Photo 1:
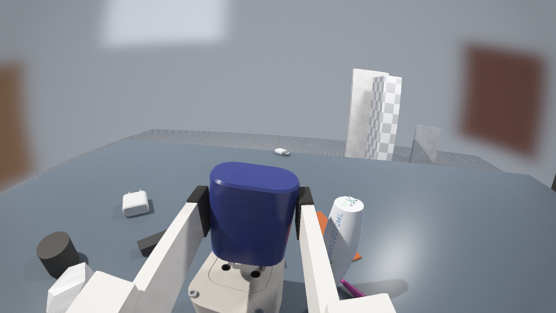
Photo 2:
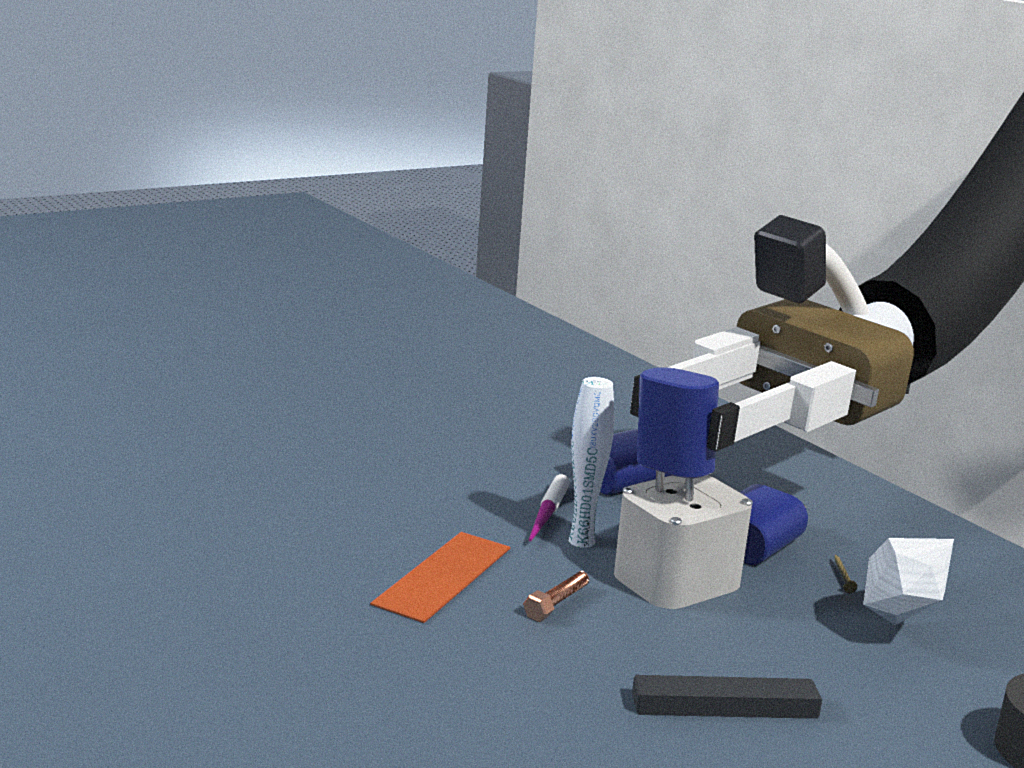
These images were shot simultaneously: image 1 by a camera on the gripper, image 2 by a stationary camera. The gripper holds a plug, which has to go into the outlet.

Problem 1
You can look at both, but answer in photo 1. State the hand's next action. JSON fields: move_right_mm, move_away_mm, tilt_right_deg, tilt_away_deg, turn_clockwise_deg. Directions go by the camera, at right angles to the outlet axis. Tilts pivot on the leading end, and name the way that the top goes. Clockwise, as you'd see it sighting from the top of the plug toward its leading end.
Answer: {"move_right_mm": -4.1, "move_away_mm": -2.4, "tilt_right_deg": -6, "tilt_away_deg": 3, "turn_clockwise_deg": 12}

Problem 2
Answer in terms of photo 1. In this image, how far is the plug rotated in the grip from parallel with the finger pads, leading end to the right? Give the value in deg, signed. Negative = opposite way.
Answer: -8

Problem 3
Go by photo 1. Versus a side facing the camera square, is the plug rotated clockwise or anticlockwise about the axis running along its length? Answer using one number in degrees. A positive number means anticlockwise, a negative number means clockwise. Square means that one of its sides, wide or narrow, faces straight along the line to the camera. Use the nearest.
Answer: -3
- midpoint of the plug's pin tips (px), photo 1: (246, 266)
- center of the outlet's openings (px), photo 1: (240, 270)
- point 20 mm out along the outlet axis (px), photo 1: (237, 247)
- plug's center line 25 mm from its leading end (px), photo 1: (249, 237)
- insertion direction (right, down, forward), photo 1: [-0.03, 0.95, 0.32]
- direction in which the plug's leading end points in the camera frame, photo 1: [-0.14, 0.93, 0.34]
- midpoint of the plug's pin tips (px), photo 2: (674, 495)
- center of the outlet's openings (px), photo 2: (683, 498)
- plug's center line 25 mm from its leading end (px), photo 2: (676, 449)
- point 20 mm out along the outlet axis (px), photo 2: (687, 463)
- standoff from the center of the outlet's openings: 1.4 mm
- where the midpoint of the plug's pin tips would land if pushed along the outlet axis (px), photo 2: (673, 497)
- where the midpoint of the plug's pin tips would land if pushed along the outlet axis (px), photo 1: (246, 267)
